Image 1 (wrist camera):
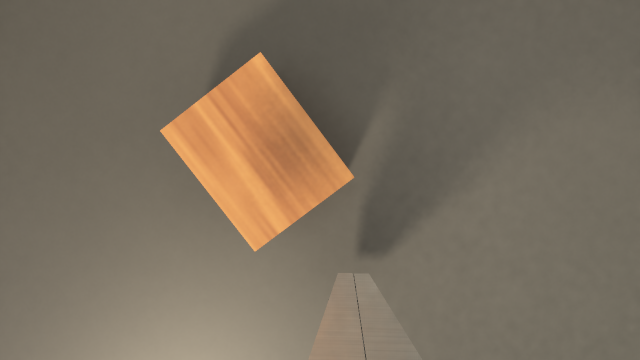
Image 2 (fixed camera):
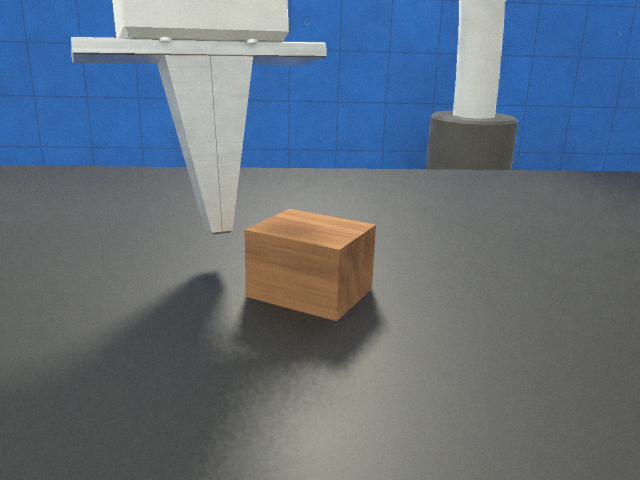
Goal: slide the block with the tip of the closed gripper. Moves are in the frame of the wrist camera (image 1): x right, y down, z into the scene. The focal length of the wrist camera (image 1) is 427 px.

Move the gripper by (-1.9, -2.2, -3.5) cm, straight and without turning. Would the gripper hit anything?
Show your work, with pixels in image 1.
Path of the gripper's tip: (352, 293) to (273, 234)
Height above the table: 1.5 cm to 4.7 cm
Nothing is in the way.
Answer: No

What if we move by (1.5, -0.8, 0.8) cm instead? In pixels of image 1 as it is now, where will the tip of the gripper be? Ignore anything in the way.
(397, 261)
